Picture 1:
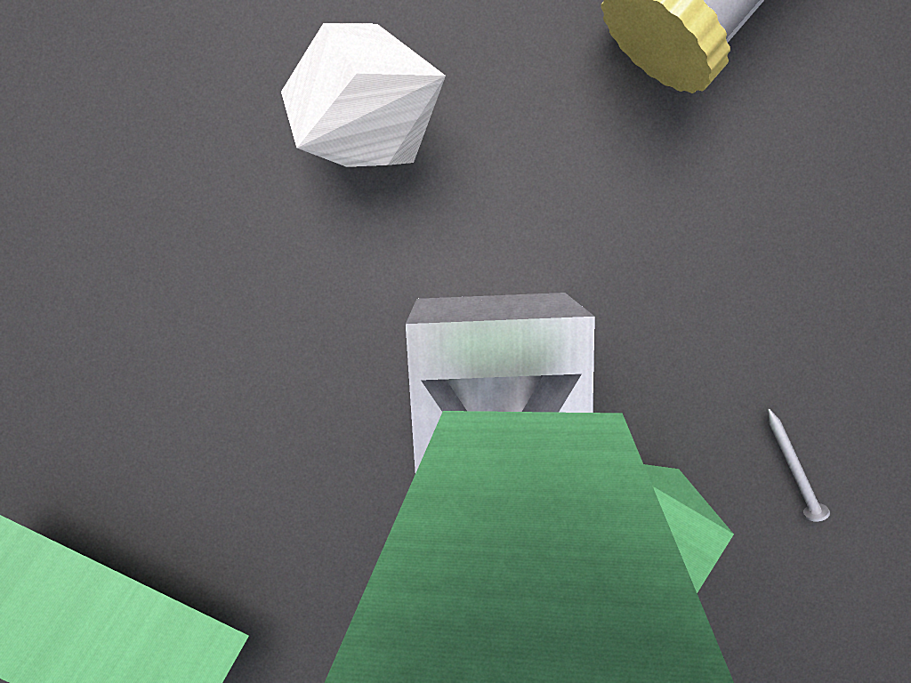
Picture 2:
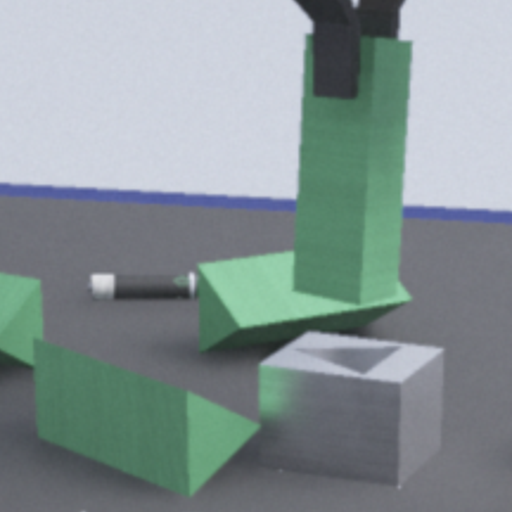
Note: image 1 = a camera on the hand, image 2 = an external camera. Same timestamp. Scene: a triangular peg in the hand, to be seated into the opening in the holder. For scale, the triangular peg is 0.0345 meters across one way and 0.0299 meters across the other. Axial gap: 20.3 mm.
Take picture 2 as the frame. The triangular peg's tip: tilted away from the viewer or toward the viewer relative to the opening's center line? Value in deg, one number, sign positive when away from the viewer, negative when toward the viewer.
-7
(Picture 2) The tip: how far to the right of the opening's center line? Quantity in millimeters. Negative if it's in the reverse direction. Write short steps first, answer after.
Tip at (349, 297), opening at (353, 356)
Gap along the axis ≈ 20.3 mm
Pushed straight in, it lands at (348, 359)
Its miss has a component of 4.4 px to the left
Scale that way ≈ 3.07 px/mm
Offset = 4.4 / 3.07 = 1.4 mm
=> -1.4
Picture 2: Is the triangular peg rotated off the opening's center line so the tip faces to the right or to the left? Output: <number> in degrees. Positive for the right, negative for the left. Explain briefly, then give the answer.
Tip at (349, 297)
50 mm back along its center line: (358, 137)
If it were straight, that would be at (351, 139)
The difference has a component of 7.1 px to the right
At about 3.21 px/mm, that's 7.1 / 3.21 = 2.2 mm
Its tail end leans asin(2.2 / 50) = 3° that way, so its tip points to the left
=> -3
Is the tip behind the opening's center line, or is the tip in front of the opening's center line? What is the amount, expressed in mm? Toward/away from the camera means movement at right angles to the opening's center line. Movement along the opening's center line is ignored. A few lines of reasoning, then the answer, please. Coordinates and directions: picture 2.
Picture 2: tip at (349, 297), opening at (353, 356)
Picture 1: tip at (530, 458), opening at (502, 420)
Let g be the gap along the axis, d the offset away from picture 2's camera, and s the offset to the right in picture 2
s ≈ -1.4 mm
In picture 2 it looks 18.5 mm out along the axis: 0.96 g + 0.27 d = 18.5
In picture 1 it looks 4.0 mm across the axis (right is positive): -0.98 d - 0.19 s = 4.0
Solving: g = 20.3 mm, d = -3.8 mm
=> 3.8 mm in front
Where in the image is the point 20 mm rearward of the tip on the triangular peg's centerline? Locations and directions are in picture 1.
(530, 514)
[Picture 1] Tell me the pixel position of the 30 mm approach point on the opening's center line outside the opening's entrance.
(515, 483)
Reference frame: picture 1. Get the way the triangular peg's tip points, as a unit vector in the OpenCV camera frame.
[0.14, -0.25, 0.96]
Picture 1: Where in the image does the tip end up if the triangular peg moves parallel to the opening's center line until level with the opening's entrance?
(519, 419)
